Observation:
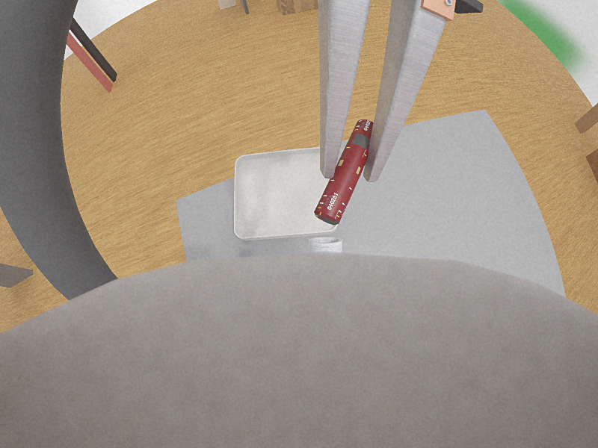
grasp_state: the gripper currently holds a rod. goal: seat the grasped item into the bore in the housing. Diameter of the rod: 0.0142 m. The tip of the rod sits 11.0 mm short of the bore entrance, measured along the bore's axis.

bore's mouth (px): [325, 239]
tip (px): [325, 219]
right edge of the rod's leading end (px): [336, 224]
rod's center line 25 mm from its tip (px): [344, 178]
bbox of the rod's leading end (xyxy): [314, 214, 336, 225]
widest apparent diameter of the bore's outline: 27 px
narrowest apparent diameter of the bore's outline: 6 px
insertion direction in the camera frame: [0.02, 0.99, 0.14]
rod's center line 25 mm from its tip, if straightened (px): [324, 170]
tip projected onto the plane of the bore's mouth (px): [325, 240]
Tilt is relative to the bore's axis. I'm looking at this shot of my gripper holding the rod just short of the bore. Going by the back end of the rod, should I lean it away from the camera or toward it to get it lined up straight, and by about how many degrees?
Toward the camera, 21°
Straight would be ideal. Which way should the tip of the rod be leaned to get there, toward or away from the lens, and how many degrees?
Away from the lens, 21°
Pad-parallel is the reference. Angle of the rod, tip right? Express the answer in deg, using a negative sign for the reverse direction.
-26
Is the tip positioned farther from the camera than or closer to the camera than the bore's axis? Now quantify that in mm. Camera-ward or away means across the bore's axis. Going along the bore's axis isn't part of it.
Can't tell exactly from this view: probably between 4.0 mm closer and 7.0 mm farther. A closer look or another angle would help.
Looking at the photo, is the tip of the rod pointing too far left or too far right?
It's pointing too far left.
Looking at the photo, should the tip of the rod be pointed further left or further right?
It should be pointed further right.
